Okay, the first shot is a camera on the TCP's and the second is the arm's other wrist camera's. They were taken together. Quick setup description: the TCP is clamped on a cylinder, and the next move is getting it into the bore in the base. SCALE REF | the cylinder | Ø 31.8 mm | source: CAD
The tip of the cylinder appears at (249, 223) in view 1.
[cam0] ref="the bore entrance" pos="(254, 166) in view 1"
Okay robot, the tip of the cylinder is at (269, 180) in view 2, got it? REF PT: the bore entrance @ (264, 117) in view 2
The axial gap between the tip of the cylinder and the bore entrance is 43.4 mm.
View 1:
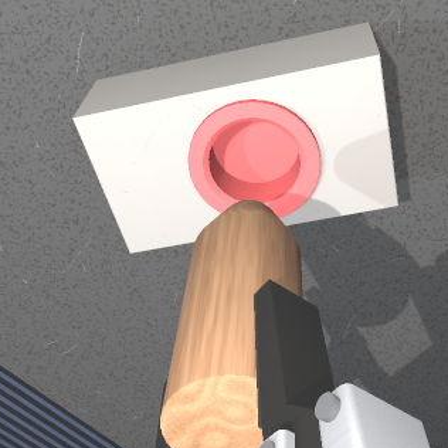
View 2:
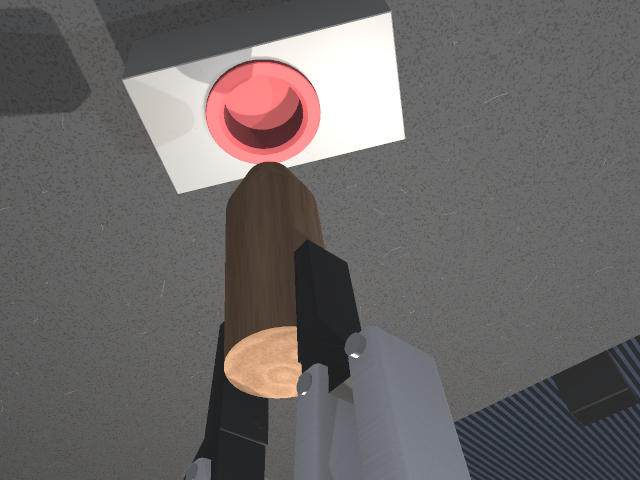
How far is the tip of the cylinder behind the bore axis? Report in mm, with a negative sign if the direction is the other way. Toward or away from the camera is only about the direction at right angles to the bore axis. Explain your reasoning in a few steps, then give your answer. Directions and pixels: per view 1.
View 1: tip at (249, 223), bore at (254, 166)
View 2: tip at (269, 180), bore at (264, 117)
Let g be the gap along the axis, d the offset away from view 1's camera, and s the offset to the right in view 1
s ≈ 0.0 mm
In view 1 it looks 18.0 mm out along the axis: 0.46 g + 0.89 d = 18.0
In view 2 it looks 23.3 mm out along the axis: 0.49 g - 0.86 d - 0.1 s = 23.3
Solving: g = 43.5 mm, d = -2.3 mm
So: -2.3

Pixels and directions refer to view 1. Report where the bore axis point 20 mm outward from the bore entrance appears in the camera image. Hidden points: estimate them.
(252, 193)

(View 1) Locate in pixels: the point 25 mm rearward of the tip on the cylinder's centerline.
(246, 270)

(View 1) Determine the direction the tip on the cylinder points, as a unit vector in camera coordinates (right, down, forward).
[0.00, -0.60, 0.80]

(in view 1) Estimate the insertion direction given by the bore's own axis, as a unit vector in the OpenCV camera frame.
[0.00, -0.60, 0.80]

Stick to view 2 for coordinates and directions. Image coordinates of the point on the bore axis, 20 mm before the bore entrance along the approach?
(266, 142)

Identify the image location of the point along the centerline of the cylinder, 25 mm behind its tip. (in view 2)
(273, 224)

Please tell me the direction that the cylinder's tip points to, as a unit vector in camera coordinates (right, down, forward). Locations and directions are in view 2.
[-0.12, -0.67, 0.73]

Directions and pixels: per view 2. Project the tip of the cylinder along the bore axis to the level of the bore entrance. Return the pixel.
(263, 121)

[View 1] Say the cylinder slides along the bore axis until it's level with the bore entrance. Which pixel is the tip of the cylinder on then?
(254, 161)
